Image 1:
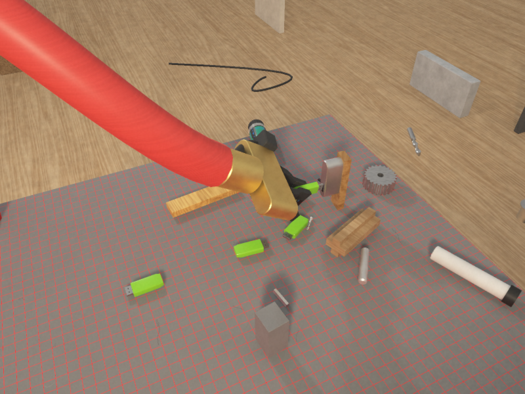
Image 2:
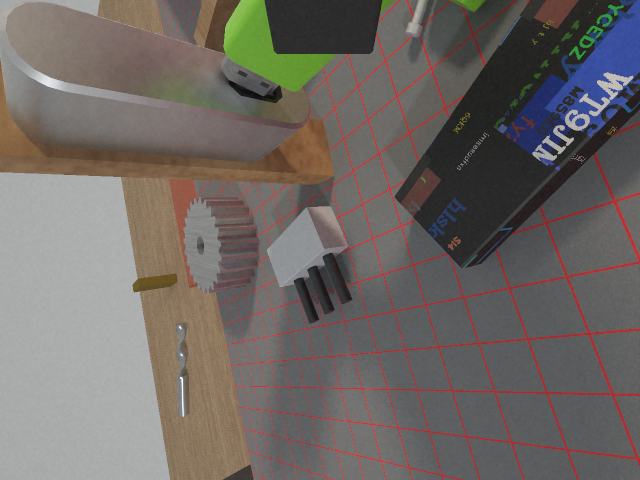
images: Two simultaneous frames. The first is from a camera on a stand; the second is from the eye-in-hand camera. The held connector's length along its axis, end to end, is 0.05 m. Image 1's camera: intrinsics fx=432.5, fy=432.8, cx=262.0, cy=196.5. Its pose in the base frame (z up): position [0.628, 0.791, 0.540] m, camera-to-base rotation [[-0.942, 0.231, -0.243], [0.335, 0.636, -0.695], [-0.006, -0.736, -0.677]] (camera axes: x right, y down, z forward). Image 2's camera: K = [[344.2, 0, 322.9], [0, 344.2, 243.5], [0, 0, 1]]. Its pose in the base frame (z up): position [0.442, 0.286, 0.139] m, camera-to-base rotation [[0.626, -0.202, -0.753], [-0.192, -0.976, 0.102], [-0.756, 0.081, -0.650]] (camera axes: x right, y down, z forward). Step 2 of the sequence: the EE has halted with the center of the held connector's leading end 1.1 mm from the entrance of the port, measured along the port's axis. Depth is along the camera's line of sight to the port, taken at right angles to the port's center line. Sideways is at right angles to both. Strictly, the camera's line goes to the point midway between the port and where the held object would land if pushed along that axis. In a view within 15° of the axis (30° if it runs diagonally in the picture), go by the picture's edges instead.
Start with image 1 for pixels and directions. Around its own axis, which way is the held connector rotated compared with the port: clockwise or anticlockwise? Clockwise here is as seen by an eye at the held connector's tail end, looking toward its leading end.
clockwise

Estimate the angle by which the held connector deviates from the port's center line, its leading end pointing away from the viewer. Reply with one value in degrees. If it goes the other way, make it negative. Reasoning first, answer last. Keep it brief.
If it were straight, the held connector would be seen about 68° from end-on
It's seen about 68° from end-on
Its tail end leans 68 - 68 = 0°
Answer: 0

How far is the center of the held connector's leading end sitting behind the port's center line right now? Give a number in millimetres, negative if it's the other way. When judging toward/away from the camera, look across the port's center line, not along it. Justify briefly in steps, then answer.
Image 1: leading end at (322, 186), port at (322, 187)
Image 2: leading end at (246, 81), port at (256, 87)
Let g be the gap along the axis, d the offset away from image 1's camera, and s the offset downward in image 1
s ≈ -2.2 mm
In image 1 it looks 0.0 mm out along the axis: 0.93 g + 0.37 d = 0.0
In image 2 it looks -2.8 mm across the axis (right is positive): 1.0 d + 0.04 s = -2.8
Solving: g = 1.1 mm, d = -2.7 mm
Answer: -2.7
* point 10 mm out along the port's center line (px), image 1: (316, 188)
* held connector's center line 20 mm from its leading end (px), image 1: (310, 188)
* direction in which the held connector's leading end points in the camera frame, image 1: [0.94, -0.23, 0.24]
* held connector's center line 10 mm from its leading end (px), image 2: (266, 57)
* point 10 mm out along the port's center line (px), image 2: (276, 65)
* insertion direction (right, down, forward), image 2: [-0.63, 0.20, 0.75]
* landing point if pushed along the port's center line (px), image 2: (244, 83)
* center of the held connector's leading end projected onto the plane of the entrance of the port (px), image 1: (322, 185)
